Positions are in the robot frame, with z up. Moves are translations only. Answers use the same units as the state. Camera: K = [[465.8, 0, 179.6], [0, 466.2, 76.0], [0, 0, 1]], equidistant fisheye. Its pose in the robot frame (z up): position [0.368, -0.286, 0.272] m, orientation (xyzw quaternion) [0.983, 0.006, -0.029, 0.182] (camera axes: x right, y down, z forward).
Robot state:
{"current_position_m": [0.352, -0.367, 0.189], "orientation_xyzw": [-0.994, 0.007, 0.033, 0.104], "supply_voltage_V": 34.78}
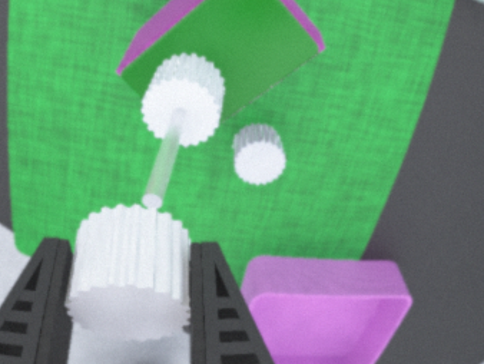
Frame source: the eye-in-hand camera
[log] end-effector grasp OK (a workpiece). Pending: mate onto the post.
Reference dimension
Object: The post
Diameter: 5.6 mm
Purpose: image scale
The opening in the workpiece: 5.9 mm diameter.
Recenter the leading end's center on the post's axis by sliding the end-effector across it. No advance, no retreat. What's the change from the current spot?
[0.002, 0.001, 0.000]
